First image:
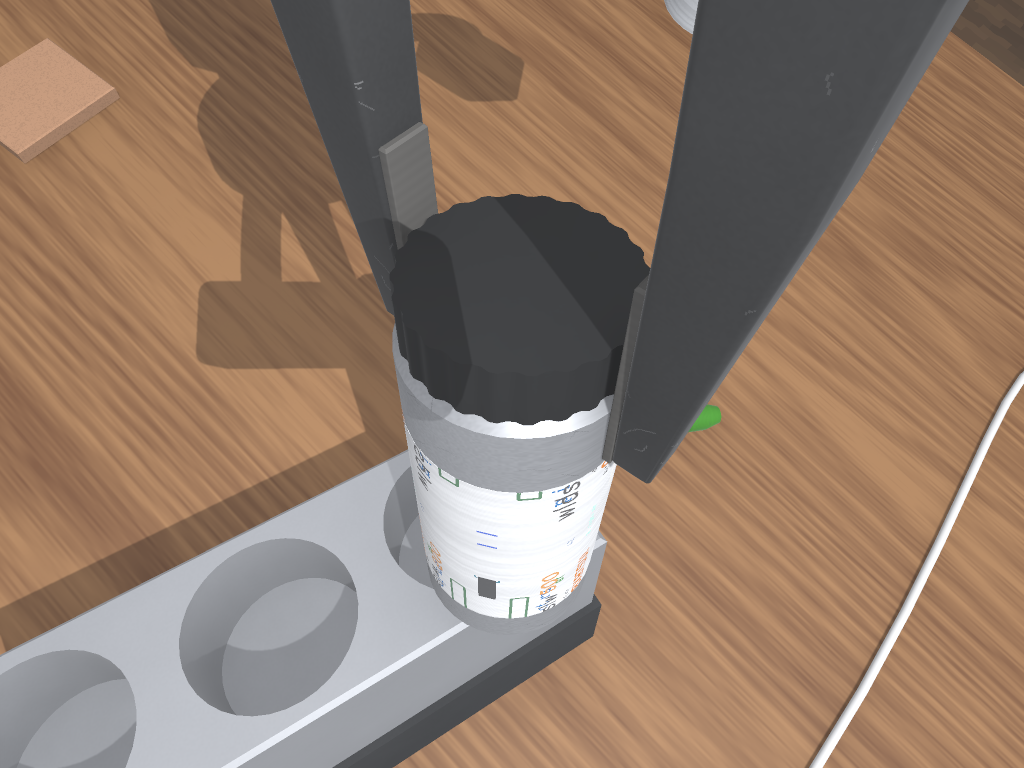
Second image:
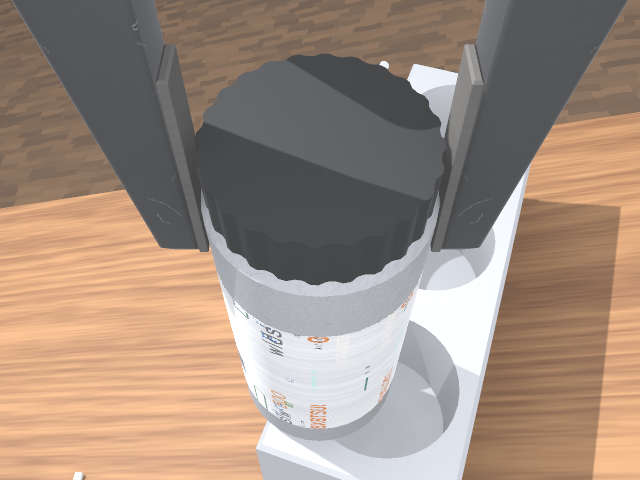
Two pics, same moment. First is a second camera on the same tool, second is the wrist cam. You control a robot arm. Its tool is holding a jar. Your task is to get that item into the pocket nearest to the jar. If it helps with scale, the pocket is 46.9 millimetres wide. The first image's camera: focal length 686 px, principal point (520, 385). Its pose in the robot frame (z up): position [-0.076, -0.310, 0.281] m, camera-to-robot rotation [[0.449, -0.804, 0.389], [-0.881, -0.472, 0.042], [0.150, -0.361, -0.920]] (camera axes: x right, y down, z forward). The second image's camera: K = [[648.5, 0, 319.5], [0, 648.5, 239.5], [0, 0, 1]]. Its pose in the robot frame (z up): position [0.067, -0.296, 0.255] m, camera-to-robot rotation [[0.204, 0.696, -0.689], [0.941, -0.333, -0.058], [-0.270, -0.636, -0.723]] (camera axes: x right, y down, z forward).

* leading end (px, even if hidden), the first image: (507, 557)
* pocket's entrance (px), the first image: (463, 514)
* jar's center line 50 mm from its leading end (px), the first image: (512, 461)
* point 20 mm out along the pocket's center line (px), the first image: (458, 482)
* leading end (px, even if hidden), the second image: (319, 369)
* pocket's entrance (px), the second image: (382, 381)
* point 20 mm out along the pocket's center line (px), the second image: (387, 352)
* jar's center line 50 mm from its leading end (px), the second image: (319, 293)
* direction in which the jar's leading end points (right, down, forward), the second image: [0.00, 0.53, 0.85]
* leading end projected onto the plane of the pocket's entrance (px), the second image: (319, 372)
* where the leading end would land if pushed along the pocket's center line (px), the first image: (507, 560)

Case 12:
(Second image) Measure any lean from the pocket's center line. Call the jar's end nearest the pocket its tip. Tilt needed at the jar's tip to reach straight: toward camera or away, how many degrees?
Toward, 4°

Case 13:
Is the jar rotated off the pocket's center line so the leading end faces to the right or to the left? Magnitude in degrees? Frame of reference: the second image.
left, 1°

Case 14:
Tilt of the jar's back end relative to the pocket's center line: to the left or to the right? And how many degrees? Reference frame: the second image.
right, 1°
